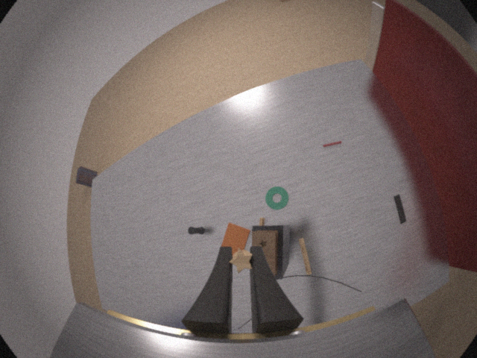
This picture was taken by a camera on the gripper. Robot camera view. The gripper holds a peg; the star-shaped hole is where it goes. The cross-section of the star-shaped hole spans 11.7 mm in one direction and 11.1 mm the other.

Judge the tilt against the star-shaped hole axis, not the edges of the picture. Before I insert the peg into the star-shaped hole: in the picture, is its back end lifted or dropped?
Lifted

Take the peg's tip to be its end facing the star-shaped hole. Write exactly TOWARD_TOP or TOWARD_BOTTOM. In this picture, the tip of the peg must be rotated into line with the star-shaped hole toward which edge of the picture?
TOWARD_TOP

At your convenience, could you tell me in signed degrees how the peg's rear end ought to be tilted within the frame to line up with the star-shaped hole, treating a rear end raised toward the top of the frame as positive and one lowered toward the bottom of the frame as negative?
-6°

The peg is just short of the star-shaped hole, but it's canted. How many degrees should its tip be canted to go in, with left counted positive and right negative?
-21°

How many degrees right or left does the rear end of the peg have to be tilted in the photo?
21° left.

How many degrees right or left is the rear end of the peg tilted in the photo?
21° right.
